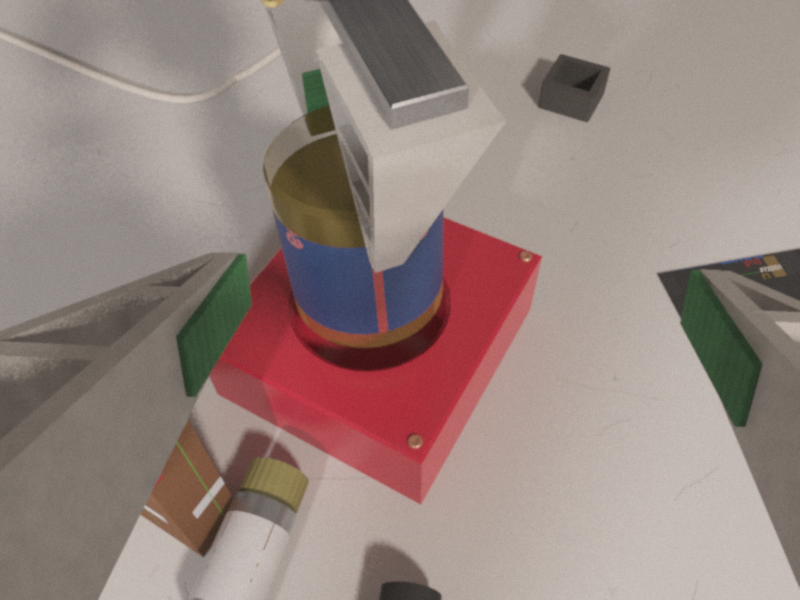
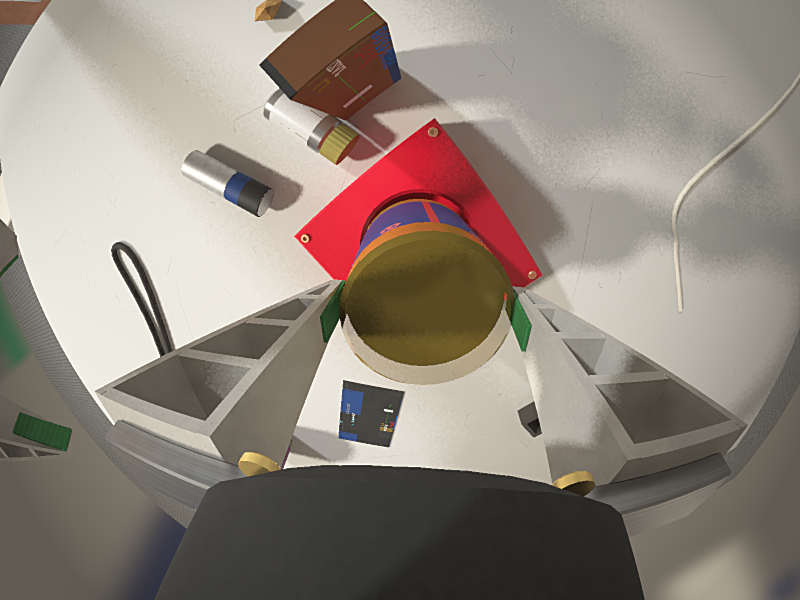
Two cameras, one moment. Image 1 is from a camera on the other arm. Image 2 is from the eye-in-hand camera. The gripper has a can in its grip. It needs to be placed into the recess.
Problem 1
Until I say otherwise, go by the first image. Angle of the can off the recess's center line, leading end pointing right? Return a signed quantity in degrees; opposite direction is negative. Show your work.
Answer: Leading end at (369, 290)
30 mm back along its center line: (362, 235)
If it were straight, that would be at (364, 239)
The difference has a component of 1.7 px left
At about 2.85 px/mm, that's 1.7 / 2.85 = 0.6 mm
Its back end leans asin(0.6 / 30) = 1° that way, so its leading end points right
Answer: 1
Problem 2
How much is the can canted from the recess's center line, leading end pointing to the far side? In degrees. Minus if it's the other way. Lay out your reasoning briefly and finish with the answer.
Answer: Leading end at (369, 290)
30 mm back along its center line: (362, 235)
If it were straight, that would be at (364, 239)
The difference has a component of 3.6 px to the far side
At about 2.14 px/mm, that's 3.6 / 2.14 = 1.7 mm
Its back end leans asin(1.7 / 30) = 3° that way, so its leading end points to the near side
Answer: -3
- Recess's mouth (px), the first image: (369, 301)
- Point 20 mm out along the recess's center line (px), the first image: (367, 269)
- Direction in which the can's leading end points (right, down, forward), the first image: [0.04, 0.63, 0.77]
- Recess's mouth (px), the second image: (419, 249)
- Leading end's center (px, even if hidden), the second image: (417, 253)
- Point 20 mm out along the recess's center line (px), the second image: (419, 262)
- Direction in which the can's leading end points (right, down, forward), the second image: [0.00, -0.45, 0.89]
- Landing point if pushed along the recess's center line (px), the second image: (417, 248)
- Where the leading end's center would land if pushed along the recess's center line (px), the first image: (370, 303)
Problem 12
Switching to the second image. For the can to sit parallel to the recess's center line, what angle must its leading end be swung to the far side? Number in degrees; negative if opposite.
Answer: 0
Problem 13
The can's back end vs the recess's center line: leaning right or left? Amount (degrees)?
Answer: Right, 3 deg
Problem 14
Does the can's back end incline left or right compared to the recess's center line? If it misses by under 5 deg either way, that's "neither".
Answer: neither
